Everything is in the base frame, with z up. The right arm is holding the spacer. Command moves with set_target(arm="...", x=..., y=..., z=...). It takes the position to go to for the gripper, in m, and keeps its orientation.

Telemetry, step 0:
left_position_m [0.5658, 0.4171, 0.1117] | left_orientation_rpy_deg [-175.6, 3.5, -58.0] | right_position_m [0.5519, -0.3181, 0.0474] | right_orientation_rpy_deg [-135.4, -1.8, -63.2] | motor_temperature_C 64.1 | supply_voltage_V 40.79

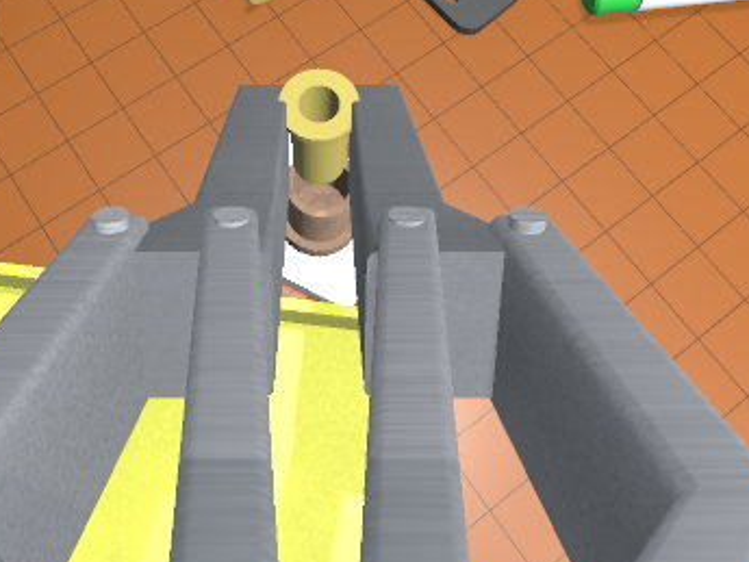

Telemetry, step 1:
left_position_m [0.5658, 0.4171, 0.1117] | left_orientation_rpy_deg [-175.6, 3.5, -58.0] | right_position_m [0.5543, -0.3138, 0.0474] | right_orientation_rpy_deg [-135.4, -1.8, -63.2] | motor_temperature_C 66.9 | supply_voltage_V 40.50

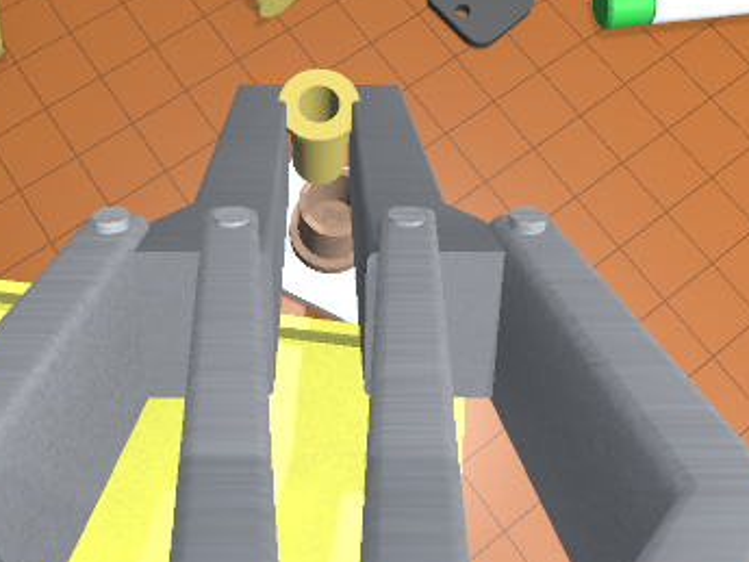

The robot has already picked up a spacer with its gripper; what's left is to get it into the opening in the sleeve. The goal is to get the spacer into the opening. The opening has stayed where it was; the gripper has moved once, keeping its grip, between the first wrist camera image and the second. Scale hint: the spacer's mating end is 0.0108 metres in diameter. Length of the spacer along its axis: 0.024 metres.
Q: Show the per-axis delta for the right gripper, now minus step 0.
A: [0.0024, 0.0043, 0.0000]
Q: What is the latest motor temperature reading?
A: 66.9 C
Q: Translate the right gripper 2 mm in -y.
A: set_target(arm="right", x=0.5543, y=-0.3158, z=0.0474)
